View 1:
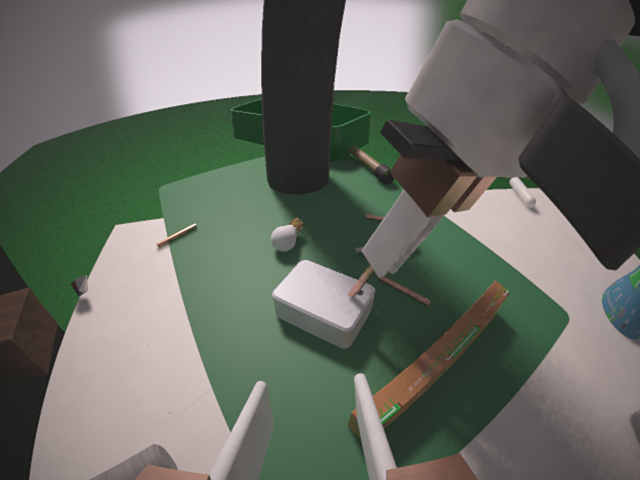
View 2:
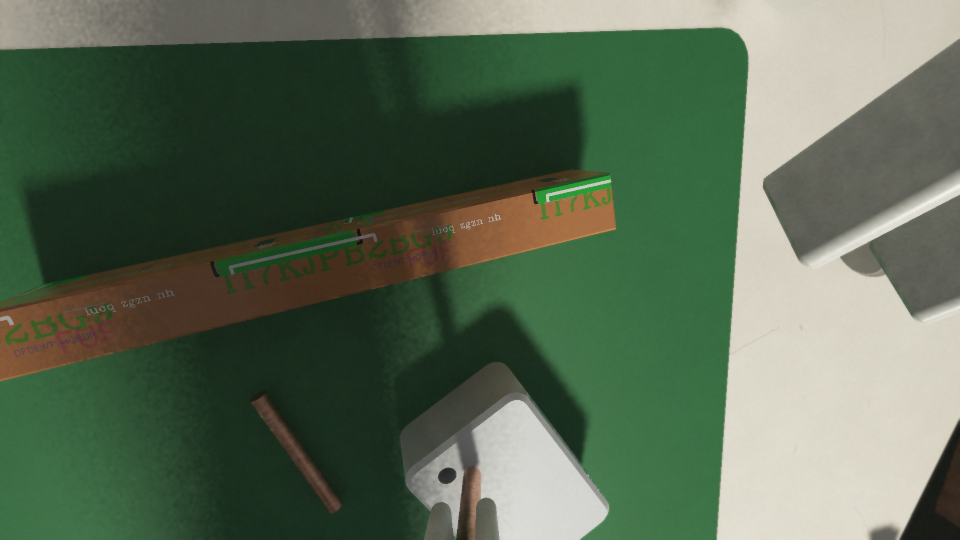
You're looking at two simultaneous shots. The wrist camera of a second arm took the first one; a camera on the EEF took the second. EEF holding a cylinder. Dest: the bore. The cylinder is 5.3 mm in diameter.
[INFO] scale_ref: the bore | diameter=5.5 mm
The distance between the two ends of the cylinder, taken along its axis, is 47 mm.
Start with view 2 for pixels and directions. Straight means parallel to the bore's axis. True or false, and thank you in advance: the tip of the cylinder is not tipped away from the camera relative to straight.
False

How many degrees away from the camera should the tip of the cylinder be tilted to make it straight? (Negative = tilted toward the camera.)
-19°
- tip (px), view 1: (351, 294)
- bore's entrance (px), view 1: (359, 292)
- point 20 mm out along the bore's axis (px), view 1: (362, 272)
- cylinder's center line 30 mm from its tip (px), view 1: (371, 269)
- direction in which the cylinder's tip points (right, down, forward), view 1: [-0.33, 0.63, 0.70]
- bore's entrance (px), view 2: (447, 475)
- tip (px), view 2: (472, 475)
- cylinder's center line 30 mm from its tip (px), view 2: (468, 528)
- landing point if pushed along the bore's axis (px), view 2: (470, 470)
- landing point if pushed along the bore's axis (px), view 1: (351, 296)

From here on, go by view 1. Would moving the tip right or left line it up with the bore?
right

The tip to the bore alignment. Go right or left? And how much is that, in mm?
right, 5.4 mm
